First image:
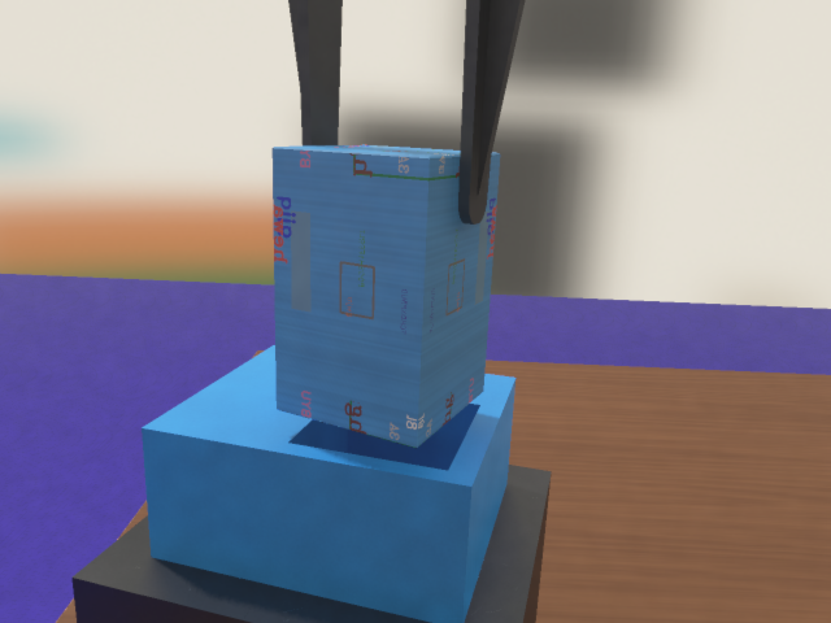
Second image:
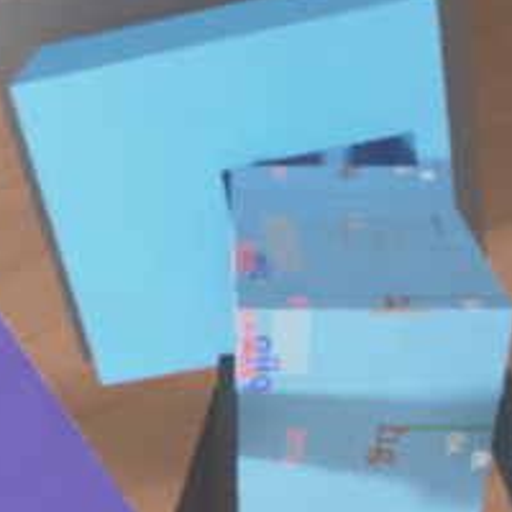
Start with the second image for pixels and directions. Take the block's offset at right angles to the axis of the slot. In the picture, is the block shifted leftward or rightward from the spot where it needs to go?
It's shifted leftward.
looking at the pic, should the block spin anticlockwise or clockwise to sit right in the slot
anticlockwise
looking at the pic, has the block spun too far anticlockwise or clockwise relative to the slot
clockwise
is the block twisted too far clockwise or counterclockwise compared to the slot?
clockwise
